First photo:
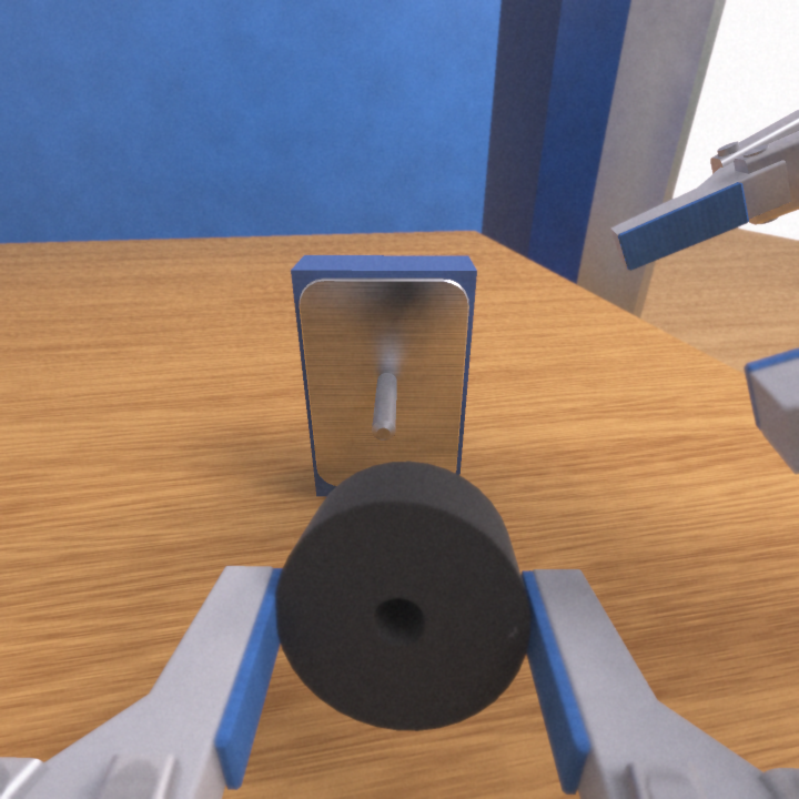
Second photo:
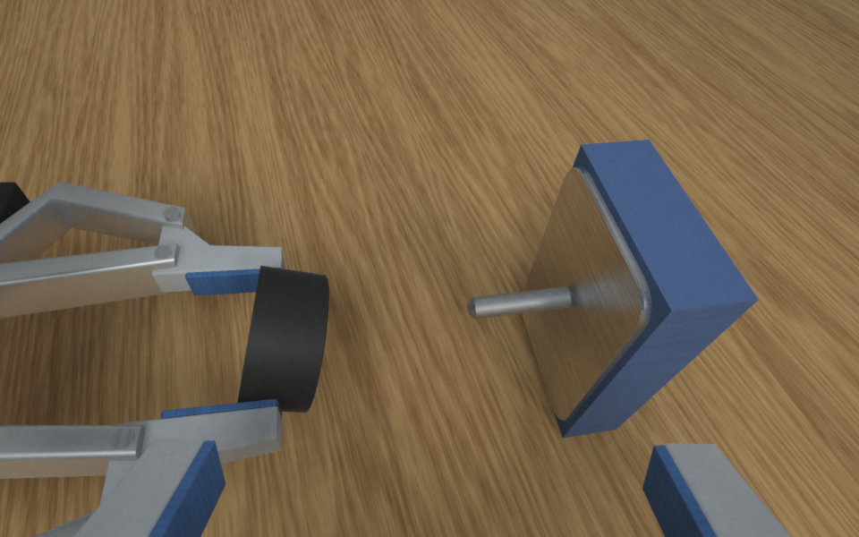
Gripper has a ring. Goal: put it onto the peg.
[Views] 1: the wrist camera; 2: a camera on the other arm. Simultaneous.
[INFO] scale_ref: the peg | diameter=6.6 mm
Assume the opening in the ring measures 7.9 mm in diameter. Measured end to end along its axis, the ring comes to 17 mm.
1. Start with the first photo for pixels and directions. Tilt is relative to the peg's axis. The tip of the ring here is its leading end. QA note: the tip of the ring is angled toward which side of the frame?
Right
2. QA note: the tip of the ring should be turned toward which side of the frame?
Left
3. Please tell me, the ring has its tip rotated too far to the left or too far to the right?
Too far to the right.
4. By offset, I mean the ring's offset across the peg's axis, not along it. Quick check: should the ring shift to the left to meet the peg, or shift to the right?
It should shift to the left.
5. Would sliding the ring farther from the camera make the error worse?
No
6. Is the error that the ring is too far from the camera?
No
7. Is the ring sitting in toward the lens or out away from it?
in
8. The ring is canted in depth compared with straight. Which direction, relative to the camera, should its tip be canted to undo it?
Toward the camera
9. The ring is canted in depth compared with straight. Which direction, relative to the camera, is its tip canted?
Away from the camera
